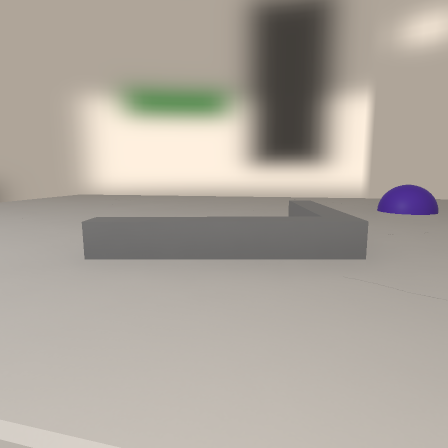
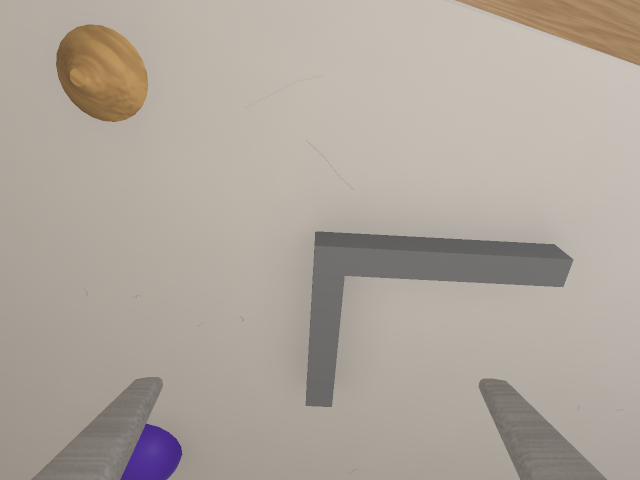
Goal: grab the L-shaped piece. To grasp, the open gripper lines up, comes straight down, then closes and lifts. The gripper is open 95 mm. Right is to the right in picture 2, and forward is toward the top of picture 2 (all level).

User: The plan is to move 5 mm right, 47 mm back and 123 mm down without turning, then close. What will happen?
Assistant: It's held firmly, and lifts cleanly.

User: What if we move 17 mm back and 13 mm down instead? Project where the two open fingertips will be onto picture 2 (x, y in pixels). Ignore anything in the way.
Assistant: (184, 391) and (457, 392)

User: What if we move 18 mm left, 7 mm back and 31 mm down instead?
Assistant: (149, 334) and (399, 335)

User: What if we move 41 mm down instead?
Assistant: (200, 304) and (441, 305)
